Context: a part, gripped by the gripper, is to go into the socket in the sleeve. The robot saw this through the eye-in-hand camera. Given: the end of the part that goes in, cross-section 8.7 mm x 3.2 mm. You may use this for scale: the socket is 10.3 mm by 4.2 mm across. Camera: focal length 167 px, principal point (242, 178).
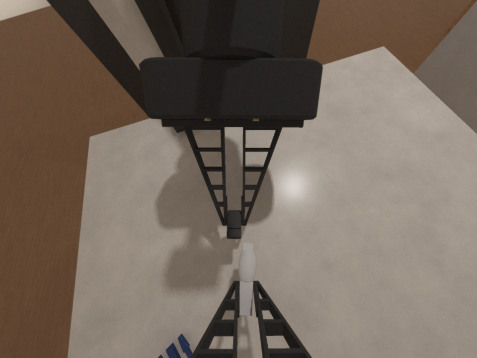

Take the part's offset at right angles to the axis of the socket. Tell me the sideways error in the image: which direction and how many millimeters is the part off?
Right, 13.3 mm
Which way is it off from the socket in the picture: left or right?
Right
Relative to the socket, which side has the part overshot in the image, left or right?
Right
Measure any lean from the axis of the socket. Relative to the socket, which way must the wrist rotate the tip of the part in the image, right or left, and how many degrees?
Left, 4 degrees
